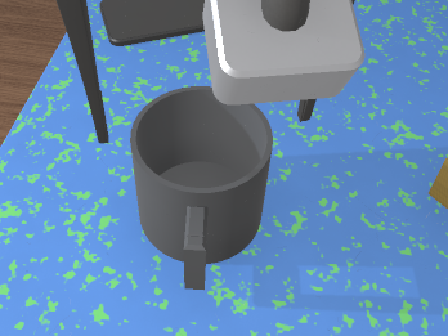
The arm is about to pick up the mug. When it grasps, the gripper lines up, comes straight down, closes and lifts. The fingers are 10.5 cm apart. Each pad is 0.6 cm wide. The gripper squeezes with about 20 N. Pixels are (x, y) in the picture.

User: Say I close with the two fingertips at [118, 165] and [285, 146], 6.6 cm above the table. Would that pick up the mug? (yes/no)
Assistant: yes
